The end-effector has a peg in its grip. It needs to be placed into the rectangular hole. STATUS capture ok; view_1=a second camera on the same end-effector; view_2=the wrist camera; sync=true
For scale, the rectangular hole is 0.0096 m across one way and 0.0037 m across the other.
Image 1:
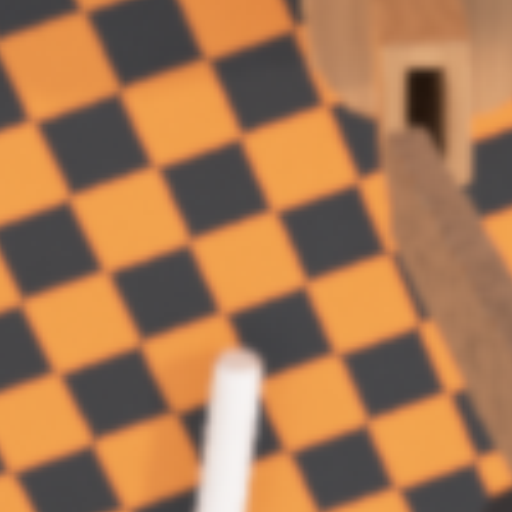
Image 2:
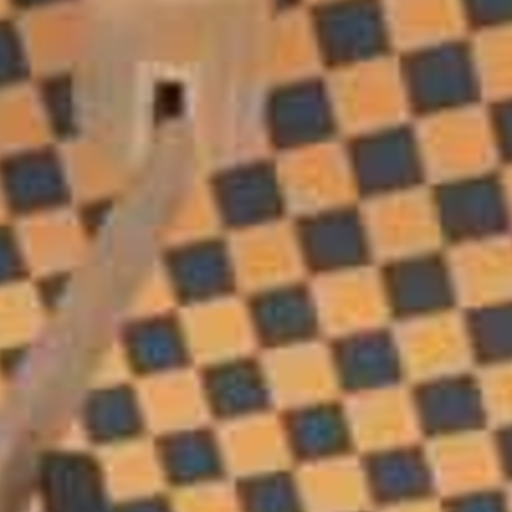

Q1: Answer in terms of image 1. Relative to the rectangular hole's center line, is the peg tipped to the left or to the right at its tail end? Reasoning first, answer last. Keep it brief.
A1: Tip at [407, 183]
30 mm back along its center line: [492, 335]
If it were straight, that would be at [430, 380]
The difference has a component of 67.0 px to the right
At about 14.62 px/mm, that's 67.0 / 14.62 = 4.6 mm
Its tail end leans asin(4.6 / 30) = 9° that way, so its tip points to the left
=> right

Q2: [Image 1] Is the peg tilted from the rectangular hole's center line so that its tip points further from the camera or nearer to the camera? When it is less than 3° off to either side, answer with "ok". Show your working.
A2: Tip at [407, 183]
30 mm back along its center line: [492, 335]
If it were straight, that would be at [430, 380]
The difference has a component of 32.5 px nearer to the camera
At about 12.58 px/mm, that's 32.5 / 12.58 = 2.6 mm
Its tail end leans asin(2.6 / 30) = 5° that way, so its tip points further from the camera
=> further

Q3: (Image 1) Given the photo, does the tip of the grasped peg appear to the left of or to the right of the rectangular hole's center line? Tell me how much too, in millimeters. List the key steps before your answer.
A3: Tip at [407, 183], rectangular hole at [426, 117]
Gap along the axis ≈ 12.5 mm
Pushed straight in, it lands at [399, 118]
Its miss has a component of 26.8 px to the left
Scale that way ≈ 11.54 px/mm
Offset = 26.8 / 11.54 = 2.3 mm
=> 2.3 mm left
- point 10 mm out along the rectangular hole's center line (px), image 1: [433, 168]
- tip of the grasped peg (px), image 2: [178, 156]
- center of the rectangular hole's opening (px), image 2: [167, 119]
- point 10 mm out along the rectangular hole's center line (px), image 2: [159, 147]
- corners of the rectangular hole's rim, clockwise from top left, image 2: [153, 79], [184, 81], [181, 158], [150, 157]
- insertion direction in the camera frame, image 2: [0.19, -0.41, 0.89]
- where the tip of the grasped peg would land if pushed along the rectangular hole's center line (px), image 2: [187, 120]

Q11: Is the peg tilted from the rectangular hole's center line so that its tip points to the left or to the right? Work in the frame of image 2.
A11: right

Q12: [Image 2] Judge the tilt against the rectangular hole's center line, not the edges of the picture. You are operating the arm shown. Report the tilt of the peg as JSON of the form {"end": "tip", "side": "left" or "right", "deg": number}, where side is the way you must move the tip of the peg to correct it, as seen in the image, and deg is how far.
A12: {"end": "tip", "side": "left", "deg": 7}
